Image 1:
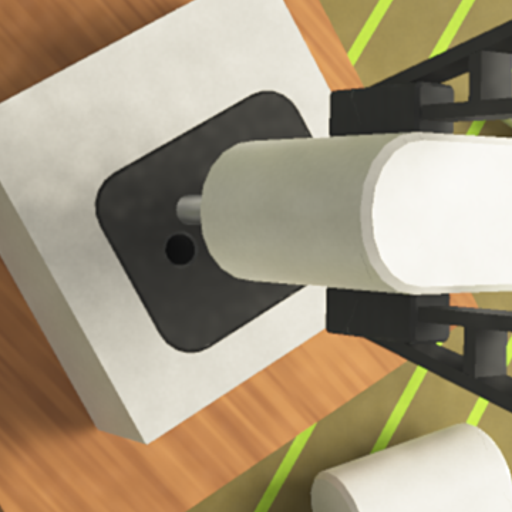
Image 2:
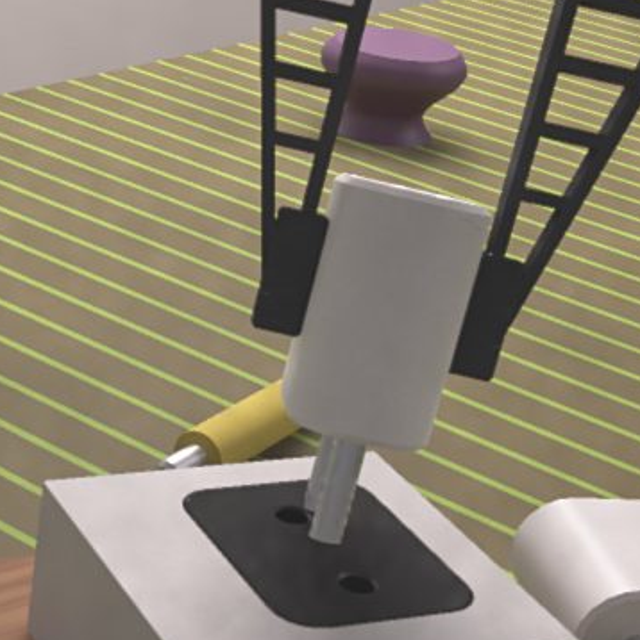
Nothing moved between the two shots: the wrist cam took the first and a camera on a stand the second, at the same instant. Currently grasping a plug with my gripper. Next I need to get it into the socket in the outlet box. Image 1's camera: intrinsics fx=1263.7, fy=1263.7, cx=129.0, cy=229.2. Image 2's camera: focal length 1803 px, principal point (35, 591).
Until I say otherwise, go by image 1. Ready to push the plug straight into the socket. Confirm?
No. Tilt the plug's tail end 8° up in the image and 15° toward the camera, pivoting on its tip. Twist it 29° counterclockwise, as seen from its tail end. Move the plug 1.2 mm down in the image. Then guide it straight in.
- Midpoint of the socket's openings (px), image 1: (230, 219)
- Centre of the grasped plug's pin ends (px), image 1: (236, 210)
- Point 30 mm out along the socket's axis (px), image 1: (318, 203)
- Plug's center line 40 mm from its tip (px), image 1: (438, 213)
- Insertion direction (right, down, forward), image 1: [-0.31, 0.06, 0.95]
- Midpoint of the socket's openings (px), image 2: (323, 547)
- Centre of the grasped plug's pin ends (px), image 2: (320, 527)
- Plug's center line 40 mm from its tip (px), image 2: (397, 240)
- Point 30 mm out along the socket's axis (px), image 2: (365, 350)
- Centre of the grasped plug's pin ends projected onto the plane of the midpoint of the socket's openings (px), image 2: (315, 548)
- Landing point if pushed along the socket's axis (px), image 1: (227, 212)

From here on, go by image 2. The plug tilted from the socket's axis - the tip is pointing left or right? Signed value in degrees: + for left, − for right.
3

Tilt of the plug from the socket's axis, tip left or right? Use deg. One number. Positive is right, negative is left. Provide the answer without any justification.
-3
